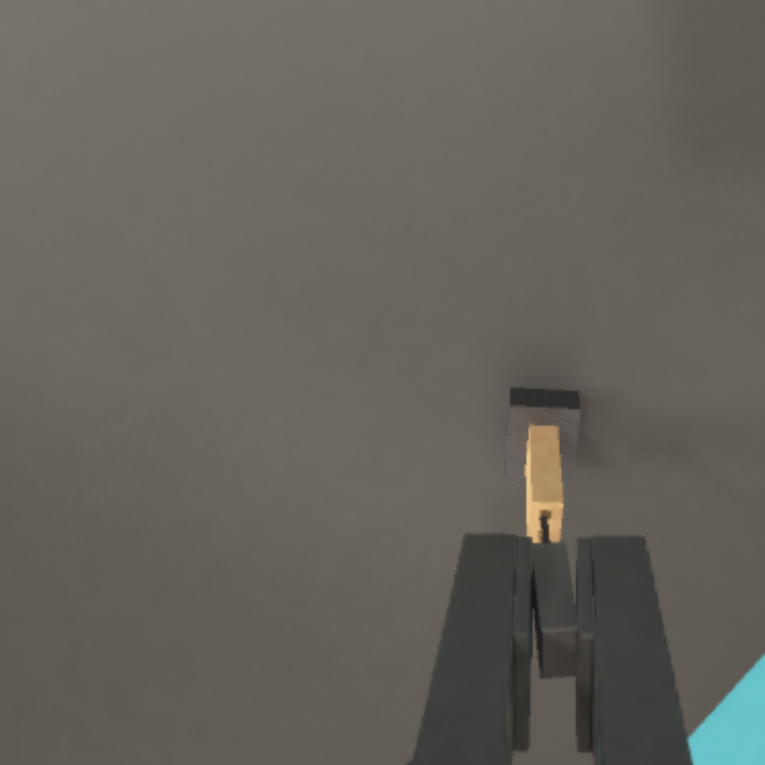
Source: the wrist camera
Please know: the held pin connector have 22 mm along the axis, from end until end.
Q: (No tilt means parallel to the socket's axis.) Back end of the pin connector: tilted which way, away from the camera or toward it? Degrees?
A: Away from the camera, 2°
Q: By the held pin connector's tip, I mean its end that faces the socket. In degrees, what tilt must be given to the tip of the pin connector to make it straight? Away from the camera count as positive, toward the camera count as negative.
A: +2°
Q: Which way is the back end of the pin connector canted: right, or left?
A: It's canted right.
